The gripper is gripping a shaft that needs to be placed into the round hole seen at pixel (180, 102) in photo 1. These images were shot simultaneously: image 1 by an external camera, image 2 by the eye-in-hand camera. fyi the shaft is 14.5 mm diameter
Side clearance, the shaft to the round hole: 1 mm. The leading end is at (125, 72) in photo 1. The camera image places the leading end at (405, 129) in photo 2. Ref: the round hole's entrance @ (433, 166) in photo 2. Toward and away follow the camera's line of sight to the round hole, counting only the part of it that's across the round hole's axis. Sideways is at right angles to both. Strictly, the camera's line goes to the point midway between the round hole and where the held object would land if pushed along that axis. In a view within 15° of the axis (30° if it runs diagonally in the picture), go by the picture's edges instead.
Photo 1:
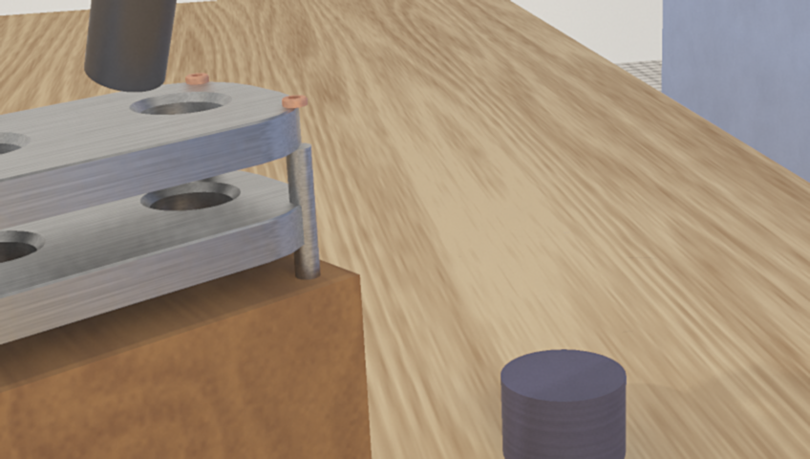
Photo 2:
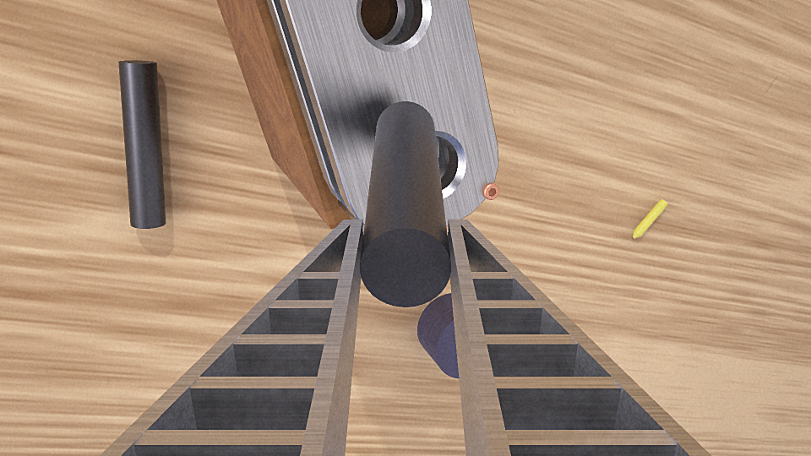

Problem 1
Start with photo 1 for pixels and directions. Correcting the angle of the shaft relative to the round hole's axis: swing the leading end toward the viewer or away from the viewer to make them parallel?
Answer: toward
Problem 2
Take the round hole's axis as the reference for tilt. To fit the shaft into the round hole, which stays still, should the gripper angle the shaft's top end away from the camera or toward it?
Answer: Angle the top end 18 degrees away from the camera.
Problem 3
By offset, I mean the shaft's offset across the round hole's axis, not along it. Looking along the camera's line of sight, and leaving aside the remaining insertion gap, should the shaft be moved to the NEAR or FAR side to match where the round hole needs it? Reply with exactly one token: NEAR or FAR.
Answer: FAR
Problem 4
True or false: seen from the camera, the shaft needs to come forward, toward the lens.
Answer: False
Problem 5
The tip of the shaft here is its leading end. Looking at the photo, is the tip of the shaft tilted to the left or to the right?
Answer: To the left.
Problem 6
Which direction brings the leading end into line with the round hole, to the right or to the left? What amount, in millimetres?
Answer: 10 mm right
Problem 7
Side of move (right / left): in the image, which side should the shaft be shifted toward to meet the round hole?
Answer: Right
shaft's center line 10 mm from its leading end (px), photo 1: (131, 21)
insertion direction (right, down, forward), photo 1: [0.05, 0.95, 0.31]
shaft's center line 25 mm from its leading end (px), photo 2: (405, 167)
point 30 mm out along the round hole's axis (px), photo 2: (483, 195)
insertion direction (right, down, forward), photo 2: [-0.35, -0.30, 0.89]
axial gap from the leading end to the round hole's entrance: 10 mm
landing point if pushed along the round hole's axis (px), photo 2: (392, 123)
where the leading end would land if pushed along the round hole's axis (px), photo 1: (131, 123)
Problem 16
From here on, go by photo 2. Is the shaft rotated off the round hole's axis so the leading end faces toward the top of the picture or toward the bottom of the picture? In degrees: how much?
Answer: 17 deg up
